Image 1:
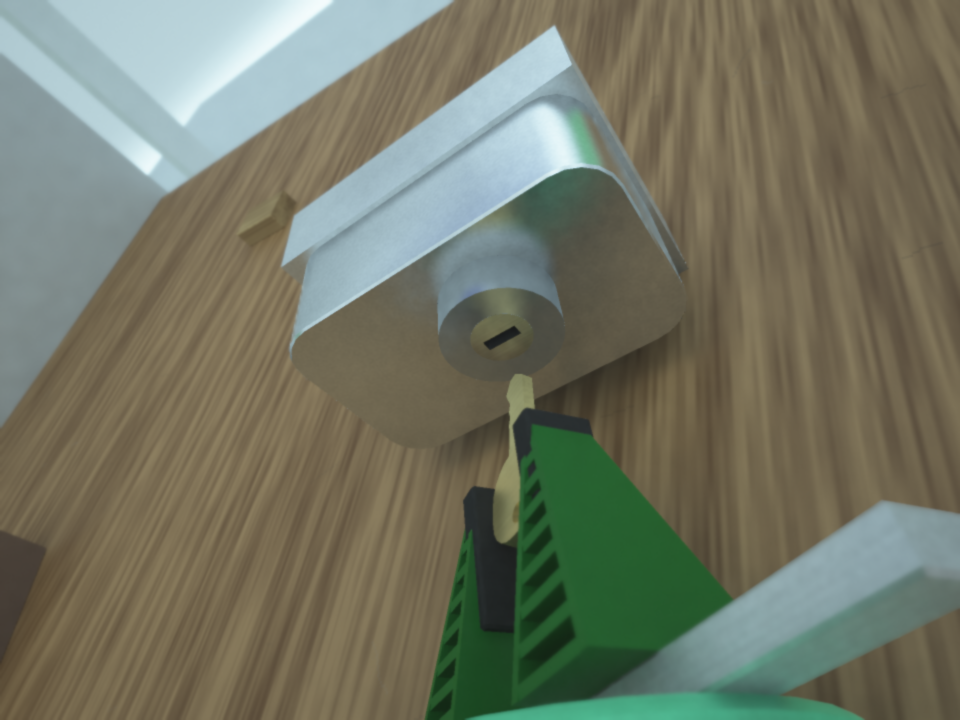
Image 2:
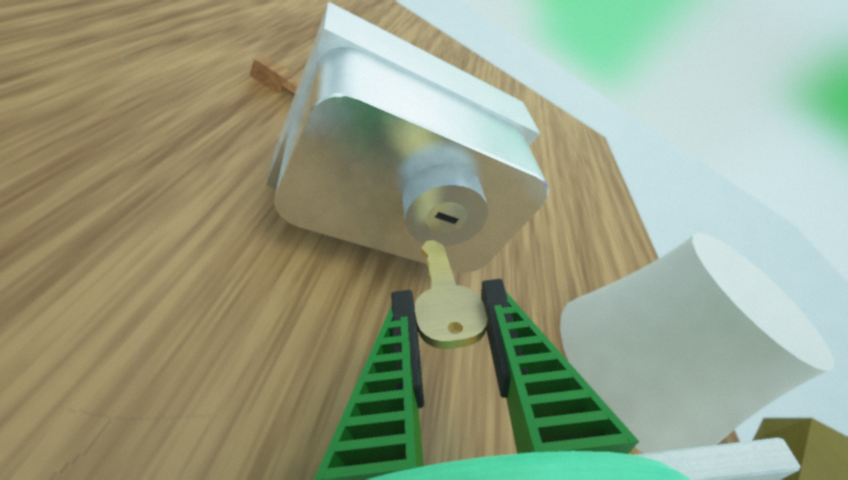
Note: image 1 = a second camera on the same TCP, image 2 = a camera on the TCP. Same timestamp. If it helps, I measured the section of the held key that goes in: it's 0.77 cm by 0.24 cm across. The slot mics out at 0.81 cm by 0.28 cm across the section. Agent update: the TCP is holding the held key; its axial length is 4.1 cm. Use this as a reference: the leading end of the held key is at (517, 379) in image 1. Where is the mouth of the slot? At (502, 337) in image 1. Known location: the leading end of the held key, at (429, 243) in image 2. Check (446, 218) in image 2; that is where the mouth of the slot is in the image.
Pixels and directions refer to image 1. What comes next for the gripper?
Tilt the held key's rear end 3.2° right and 6.6° away from the camera, pivoting on its leading end. Twist it 29.4° clockwise, as seen from its rear end. Shift the held key 2.1 mm left and 8.7 mm towards the camera. Then push it straight in.

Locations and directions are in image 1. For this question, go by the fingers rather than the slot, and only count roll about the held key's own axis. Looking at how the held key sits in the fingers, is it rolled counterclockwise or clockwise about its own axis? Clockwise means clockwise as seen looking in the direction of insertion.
Clockwise
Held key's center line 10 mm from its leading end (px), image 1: (519, 410)
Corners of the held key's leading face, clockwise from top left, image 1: (515, 373), (525, 377), (520, 384), (510, 381)
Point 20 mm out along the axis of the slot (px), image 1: (511, 407)
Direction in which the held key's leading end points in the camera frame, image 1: [0.01, -0.63, 0.78]
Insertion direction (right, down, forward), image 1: [-0.07, -0.71, 0.71]
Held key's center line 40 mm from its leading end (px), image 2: (457, 342)
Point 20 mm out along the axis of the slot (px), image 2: (456, 264)
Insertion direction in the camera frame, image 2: [-0.10, -0.70, 0.70]
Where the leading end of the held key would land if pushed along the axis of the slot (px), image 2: (428, 233)
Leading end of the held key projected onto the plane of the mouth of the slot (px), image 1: (515, 364)
